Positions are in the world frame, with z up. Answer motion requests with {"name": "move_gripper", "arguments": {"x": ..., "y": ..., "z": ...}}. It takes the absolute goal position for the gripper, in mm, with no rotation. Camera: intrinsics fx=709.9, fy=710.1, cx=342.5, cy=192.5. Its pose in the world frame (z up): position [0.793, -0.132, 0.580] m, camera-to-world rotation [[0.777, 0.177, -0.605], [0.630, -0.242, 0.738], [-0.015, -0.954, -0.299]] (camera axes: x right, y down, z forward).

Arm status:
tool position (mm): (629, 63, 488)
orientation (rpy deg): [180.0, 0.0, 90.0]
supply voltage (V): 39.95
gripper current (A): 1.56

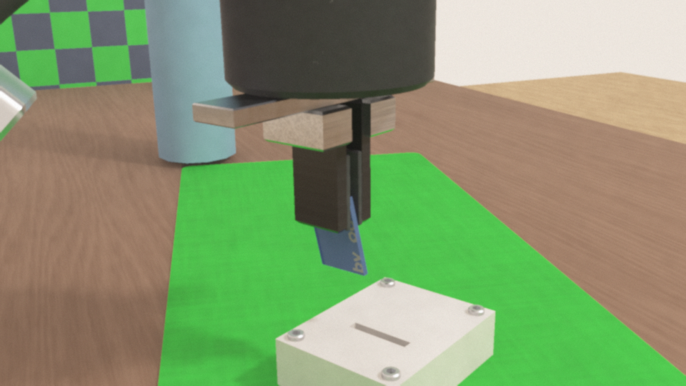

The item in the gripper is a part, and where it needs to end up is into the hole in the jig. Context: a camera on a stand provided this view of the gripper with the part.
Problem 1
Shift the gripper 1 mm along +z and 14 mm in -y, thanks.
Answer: {"name": "move_gripper", "arguments": {"x": 629, "y": 49, "z": 489}}
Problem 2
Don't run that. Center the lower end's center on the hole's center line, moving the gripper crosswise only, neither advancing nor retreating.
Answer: {"name": "move_gripper", "arguments": {"x": 649, "y": 59, "z": 488}}
